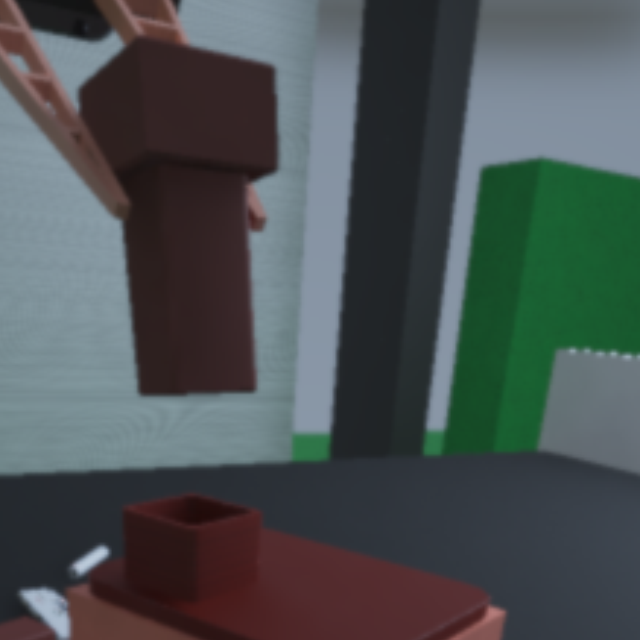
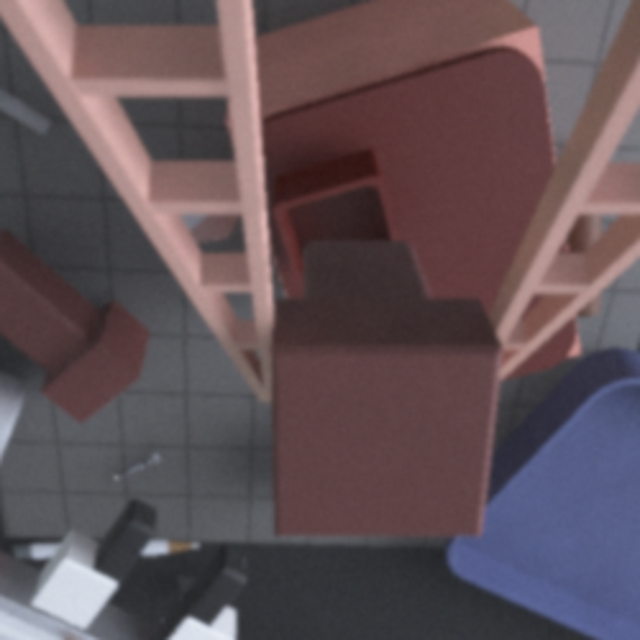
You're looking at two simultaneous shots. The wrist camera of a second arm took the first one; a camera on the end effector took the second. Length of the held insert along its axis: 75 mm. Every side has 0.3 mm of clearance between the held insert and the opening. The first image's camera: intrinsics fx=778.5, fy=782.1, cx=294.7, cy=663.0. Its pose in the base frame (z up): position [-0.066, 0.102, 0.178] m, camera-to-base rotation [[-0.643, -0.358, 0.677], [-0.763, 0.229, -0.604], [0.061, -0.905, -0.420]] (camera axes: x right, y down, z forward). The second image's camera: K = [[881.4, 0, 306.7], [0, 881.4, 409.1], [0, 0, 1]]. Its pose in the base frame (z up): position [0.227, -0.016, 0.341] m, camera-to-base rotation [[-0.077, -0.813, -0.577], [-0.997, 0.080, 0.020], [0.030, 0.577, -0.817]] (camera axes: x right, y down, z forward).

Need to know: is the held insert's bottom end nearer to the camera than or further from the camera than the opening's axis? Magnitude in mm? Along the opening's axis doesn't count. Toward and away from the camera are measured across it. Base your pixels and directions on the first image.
Further, 2.0 mm
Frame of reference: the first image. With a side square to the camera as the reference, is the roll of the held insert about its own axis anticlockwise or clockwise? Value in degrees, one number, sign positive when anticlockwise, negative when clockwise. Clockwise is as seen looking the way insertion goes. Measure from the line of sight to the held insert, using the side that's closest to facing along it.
+29
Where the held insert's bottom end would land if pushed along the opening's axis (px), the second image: (348, 237)
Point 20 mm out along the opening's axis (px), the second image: (345, 274)
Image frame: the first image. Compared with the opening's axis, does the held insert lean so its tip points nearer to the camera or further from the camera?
Nearer
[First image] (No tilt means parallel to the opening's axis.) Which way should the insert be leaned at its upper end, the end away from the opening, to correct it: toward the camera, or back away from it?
Toward the camera
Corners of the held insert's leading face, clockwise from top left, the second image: (307, 243), (410, 243), (405, 339), (306, 339)
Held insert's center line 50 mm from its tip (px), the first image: (182, 190)
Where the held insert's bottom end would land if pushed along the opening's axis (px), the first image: (196, 508)
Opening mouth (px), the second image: (341, 241)
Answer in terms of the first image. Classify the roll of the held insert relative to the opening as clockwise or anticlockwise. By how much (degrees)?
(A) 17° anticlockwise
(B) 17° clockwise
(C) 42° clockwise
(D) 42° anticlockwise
B
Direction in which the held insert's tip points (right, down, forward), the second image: [-0.01, -0.46, 0.89]
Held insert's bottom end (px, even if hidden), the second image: (357, 292)
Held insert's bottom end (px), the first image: (197, 394)
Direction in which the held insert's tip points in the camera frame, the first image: [0.04, 0.94, 0.34]
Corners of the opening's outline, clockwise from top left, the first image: (127, 507), (192, 494), (256, 511), (193, 526)
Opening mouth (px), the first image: (192, 509)
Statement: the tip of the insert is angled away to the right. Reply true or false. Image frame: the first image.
true
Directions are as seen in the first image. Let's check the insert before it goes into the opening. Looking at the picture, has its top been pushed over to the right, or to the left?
Left
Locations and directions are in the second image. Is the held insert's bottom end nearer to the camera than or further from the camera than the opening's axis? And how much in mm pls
Nearer, 0.9 mm
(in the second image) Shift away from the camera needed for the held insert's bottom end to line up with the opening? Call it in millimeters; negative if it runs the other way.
+0.9
